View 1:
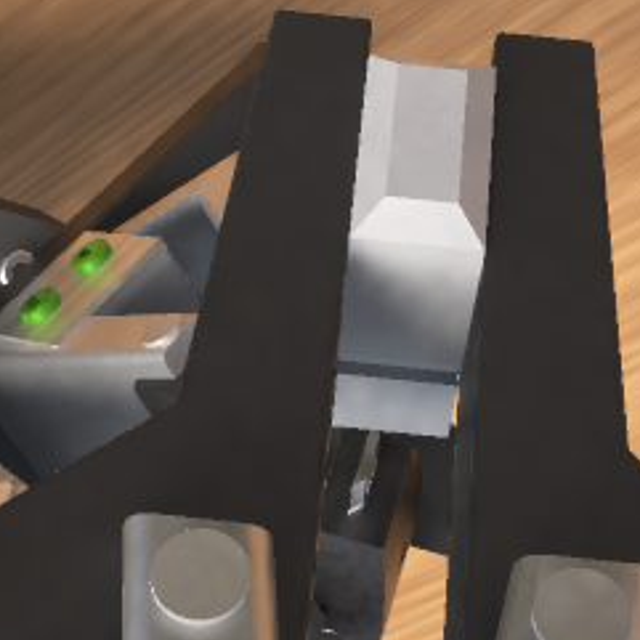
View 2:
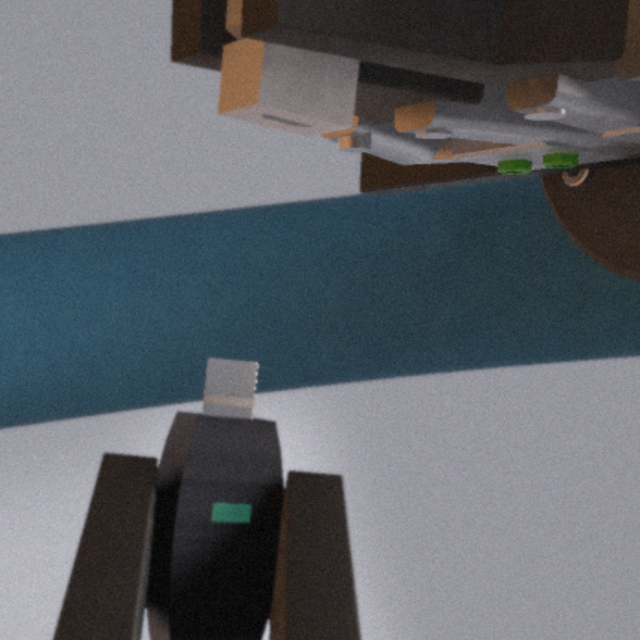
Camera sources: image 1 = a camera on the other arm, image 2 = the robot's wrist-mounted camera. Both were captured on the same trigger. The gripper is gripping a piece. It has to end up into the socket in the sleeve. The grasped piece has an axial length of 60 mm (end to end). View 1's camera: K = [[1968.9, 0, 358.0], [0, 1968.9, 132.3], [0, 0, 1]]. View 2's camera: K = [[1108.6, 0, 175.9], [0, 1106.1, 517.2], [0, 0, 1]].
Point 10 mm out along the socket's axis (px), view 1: (387,416)
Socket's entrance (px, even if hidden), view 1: (397,345)
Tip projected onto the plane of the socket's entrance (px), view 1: (389,286)
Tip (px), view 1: (367,455)
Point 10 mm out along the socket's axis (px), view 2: (274,218)
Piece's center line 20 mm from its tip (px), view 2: (213,547)
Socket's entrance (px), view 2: (284,121)
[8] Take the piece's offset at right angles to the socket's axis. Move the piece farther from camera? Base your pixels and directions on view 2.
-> Yes
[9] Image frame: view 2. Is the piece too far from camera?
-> No
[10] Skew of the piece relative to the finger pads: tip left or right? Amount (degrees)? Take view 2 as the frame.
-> 0 deg
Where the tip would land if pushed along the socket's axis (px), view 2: (256,111)
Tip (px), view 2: (231,360)
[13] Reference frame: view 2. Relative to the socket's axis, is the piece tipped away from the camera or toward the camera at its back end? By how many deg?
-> 0 deg
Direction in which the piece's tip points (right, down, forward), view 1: [0.05, -0.57, -0.82]
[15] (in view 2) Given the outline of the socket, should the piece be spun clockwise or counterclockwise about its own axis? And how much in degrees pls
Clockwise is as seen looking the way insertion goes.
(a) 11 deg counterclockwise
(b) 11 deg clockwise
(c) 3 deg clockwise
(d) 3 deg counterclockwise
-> b
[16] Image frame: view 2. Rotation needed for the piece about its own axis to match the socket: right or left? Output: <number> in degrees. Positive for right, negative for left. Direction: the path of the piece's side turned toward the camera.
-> +11
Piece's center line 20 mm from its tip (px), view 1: (355,559)
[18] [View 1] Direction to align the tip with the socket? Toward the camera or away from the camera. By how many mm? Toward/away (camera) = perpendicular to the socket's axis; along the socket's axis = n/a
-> 4 mm toward
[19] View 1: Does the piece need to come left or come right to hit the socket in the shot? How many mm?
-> Right, 1 mm
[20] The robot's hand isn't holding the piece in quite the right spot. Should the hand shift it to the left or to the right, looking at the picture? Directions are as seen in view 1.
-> It should shift it to the right.
